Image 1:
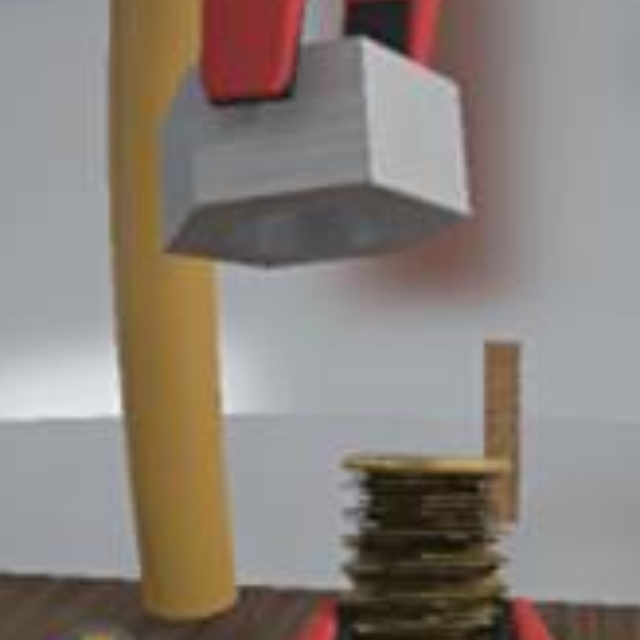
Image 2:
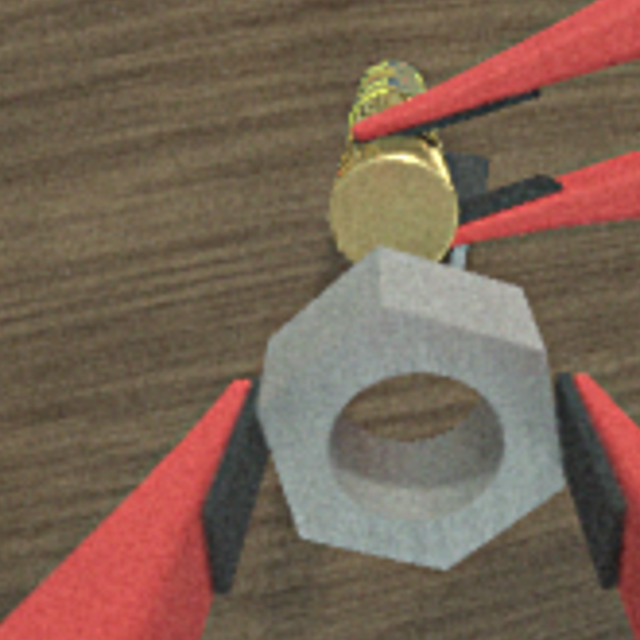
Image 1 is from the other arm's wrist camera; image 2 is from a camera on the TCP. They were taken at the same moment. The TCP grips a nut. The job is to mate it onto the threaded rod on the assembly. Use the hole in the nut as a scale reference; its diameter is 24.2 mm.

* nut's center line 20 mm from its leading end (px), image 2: [416, 448]
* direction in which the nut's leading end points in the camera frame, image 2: [-0.08, -0.50, 0.86]
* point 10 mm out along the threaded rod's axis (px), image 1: [427, 384]
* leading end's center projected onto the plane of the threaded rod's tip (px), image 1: [306, 456]
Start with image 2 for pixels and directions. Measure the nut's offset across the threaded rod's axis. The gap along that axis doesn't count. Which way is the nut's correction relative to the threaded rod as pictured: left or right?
Left
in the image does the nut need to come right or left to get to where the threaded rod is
left
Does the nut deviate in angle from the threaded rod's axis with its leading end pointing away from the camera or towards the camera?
towards
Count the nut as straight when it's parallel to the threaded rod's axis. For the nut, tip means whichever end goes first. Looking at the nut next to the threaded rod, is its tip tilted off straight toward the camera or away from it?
Its tip is tilted off toward the camera.
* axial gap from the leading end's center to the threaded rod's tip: 32.0 mm
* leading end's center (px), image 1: [312, 232]
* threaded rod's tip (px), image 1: [426, 457]
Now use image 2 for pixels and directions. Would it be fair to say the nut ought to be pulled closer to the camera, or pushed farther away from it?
pulled
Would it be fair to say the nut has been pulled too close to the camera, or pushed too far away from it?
pushed
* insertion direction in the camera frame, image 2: [-0.05, -0.42, 0.91]
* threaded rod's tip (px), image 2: [393, 218]
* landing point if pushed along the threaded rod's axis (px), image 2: [405, 305]
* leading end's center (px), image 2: [408, 376]
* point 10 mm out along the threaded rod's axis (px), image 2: [394, 232]
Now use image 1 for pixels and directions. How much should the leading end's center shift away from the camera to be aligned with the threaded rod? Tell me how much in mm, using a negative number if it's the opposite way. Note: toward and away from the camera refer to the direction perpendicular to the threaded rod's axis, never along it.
-3.6
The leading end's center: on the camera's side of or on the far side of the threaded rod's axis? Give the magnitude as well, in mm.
far side, 3.6 mm
